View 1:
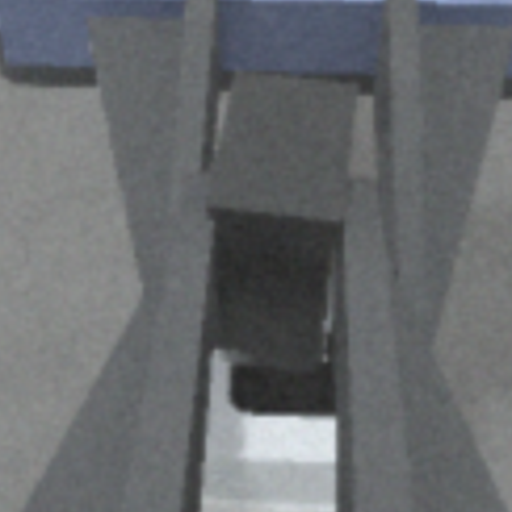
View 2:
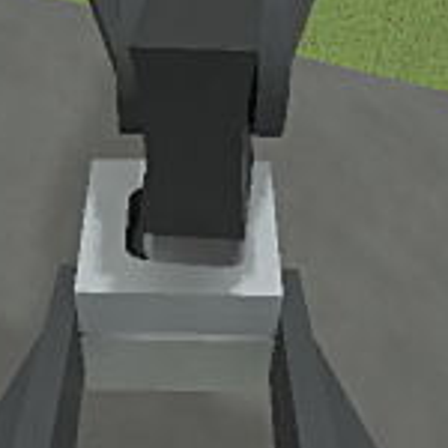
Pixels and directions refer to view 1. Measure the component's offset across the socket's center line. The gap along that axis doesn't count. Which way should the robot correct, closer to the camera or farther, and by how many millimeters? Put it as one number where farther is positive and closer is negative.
-4.7 mm
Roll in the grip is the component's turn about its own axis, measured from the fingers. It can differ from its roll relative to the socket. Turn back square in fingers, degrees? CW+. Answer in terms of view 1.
-6°
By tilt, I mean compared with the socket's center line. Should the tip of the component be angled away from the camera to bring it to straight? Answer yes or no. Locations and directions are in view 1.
no
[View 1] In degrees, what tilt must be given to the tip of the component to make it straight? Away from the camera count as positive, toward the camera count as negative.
-6°
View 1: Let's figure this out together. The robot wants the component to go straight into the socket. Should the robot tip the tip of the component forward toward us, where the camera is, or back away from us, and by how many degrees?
Forward toward us, 6 degrees.
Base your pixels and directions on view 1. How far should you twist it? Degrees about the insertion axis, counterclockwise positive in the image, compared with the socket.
+6
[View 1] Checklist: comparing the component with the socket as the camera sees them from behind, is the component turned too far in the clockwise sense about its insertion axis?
Yes
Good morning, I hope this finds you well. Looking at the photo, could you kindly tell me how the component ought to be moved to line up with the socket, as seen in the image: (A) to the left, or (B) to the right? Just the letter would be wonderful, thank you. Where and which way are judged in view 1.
B
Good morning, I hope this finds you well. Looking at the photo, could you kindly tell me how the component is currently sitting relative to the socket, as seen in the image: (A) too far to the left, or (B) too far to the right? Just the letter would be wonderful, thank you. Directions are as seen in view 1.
A
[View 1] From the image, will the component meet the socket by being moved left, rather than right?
No
